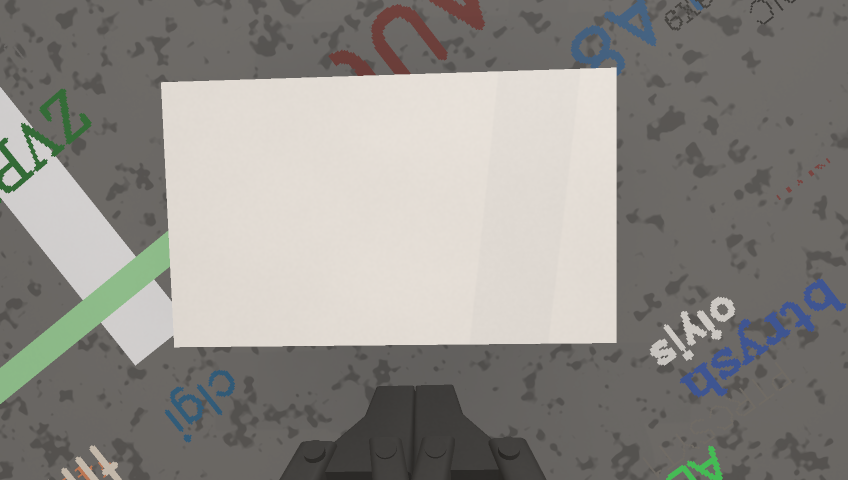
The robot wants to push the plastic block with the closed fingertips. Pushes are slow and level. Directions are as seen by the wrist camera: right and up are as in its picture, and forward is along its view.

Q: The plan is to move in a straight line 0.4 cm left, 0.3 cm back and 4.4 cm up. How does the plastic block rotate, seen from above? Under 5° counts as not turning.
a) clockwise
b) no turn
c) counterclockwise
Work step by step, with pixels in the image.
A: The push goes from [417, 411] to [400, 231].
In the image, it goes mostly up.
The center of mass is at [398, 210].
The push's line passes through the center of mass.
Pushing up, through the center of mass, slides it with almost no turn.
Answer: b

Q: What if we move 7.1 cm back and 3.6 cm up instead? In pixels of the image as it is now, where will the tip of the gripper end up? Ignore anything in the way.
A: [410, 290]

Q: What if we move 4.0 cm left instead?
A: [253, 411]
